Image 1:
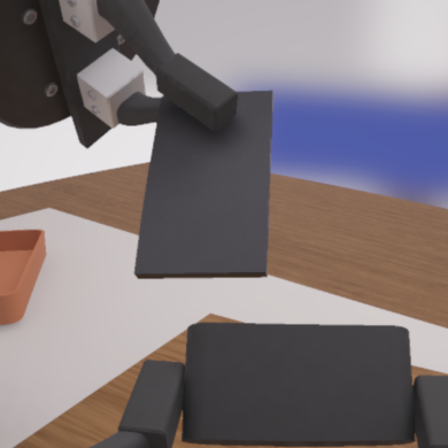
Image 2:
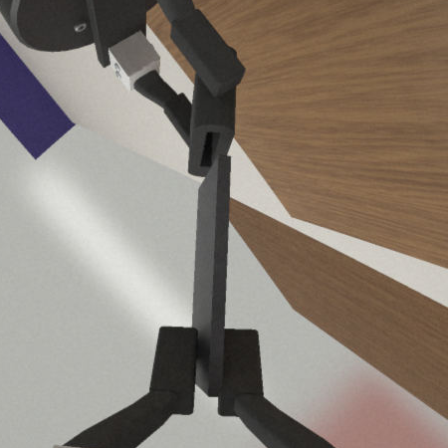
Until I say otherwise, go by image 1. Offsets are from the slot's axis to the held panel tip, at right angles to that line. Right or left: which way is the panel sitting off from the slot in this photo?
left
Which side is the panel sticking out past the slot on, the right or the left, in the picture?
left
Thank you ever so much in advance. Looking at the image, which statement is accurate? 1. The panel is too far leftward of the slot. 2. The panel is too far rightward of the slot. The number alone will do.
1
